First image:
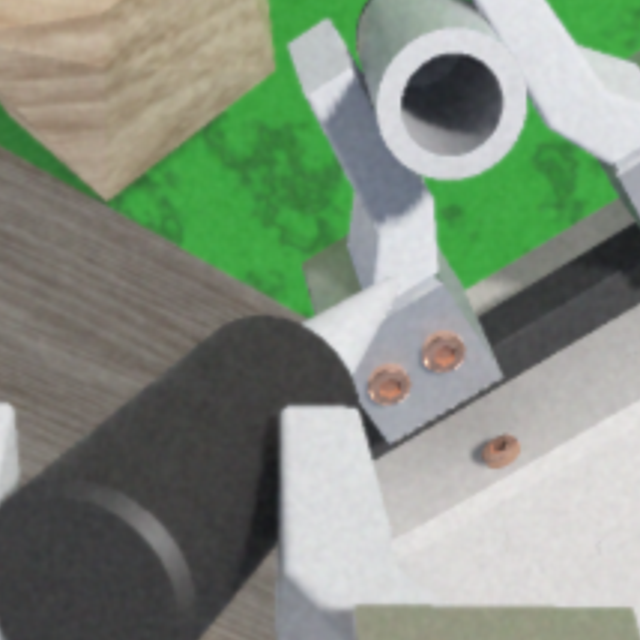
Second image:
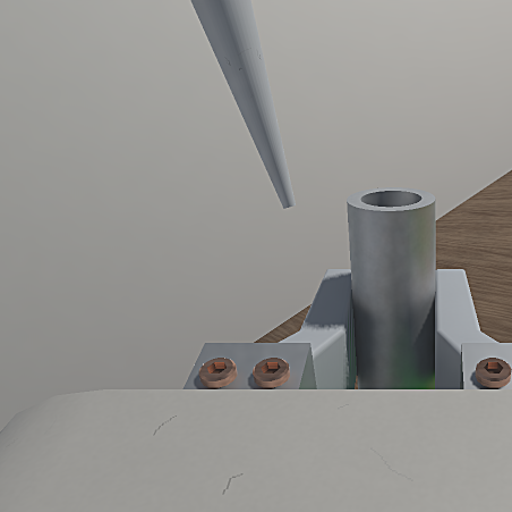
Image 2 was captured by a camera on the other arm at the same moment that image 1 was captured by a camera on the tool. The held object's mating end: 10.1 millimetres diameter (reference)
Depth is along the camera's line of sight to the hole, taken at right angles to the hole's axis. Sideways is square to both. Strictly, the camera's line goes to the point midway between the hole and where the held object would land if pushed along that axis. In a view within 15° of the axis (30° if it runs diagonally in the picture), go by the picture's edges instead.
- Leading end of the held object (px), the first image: [391, 285]
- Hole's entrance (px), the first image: [451, 105]
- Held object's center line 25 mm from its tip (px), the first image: [323, 353]
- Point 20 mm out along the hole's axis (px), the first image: [474, 148]
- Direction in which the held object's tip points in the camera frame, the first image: [0.34, -0.38, 0.86]
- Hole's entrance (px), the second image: [391, 198]
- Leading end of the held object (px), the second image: [289, 207]
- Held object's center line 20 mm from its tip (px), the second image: [248, 80]
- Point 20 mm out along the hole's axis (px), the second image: [387, 81]
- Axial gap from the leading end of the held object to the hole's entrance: 0.002 m
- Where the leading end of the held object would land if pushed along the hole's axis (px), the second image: [291, 219]
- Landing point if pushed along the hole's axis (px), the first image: [390, 279]
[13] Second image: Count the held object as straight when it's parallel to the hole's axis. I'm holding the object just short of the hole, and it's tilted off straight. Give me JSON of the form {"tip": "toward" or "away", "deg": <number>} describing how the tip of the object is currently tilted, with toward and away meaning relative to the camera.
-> {"tip": "toward", "deg": 14.2}
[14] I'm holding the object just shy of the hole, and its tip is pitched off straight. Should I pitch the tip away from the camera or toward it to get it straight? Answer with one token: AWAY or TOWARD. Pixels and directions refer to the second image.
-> AWAY
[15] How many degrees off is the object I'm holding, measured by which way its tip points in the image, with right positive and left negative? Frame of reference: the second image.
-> 13.9°
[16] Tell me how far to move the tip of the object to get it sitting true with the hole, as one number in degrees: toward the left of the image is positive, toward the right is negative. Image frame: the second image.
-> 13.9°
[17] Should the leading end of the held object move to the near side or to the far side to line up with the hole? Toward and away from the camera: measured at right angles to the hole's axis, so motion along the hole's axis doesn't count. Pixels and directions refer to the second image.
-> Far side
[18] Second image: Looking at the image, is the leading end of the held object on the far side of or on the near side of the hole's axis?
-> Near side
